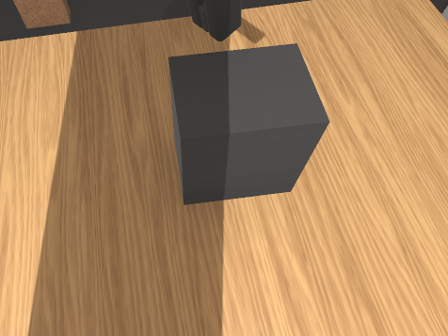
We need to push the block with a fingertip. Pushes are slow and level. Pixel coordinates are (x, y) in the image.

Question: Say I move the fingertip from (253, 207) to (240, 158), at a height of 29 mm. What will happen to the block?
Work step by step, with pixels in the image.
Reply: In the image, it goes mostly up.
The center of mass is at (235, 131). Projected to the push's height, it's at (234, 137).
The push's line passes through the center of mass.
Pushing up, through the center of mass, slides it with almost no turn.
Answer: It slides along with almost no turn.
